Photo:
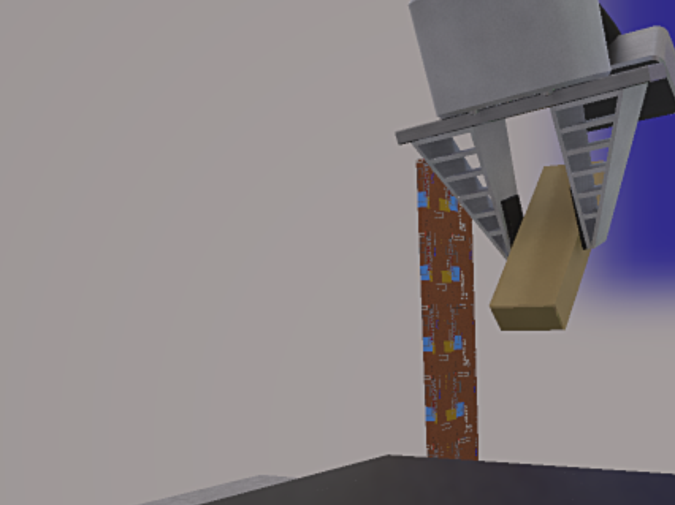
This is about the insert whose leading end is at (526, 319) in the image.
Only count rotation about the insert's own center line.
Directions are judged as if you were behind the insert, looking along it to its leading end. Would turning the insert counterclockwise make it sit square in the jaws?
No

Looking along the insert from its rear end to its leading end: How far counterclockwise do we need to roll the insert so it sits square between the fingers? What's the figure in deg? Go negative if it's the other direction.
-6

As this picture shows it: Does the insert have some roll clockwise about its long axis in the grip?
Yes

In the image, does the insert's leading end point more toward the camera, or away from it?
Toward
